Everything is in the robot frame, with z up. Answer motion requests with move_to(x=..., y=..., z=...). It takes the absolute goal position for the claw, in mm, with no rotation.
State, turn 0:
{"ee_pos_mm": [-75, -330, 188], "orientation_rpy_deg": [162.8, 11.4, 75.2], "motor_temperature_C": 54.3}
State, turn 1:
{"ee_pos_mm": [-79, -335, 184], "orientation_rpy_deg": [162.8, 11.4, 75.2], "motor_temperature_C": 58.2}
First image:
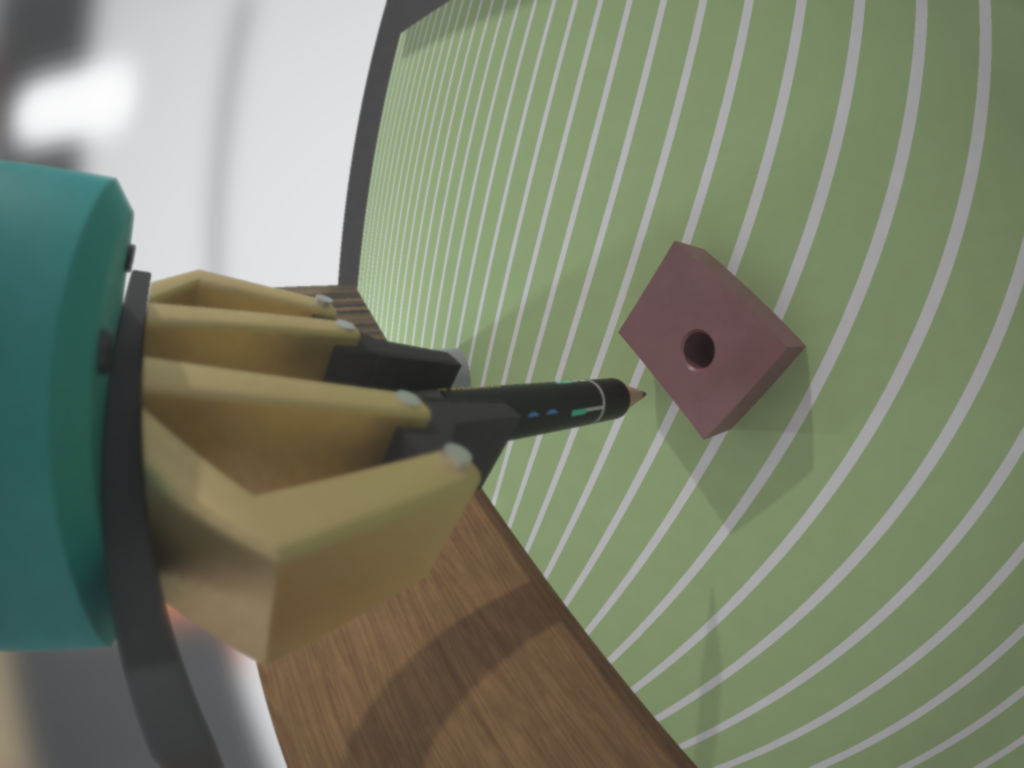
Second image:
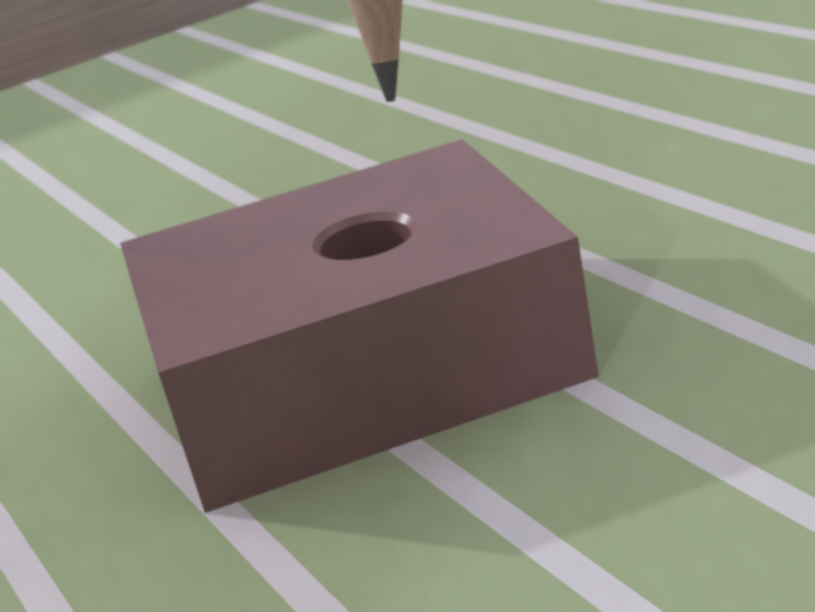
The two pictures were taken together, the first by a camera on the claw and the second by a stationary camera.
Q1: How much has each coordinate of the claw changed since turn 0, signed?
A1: [-4, -5, -4]

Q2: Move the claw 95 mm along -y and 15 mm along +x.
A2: move_to(x=-64, y=-430, z=184)

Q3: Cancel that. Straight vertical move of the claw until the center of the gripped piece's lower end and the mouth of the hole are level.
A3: move_to(x=-79, y=-335, z=153)
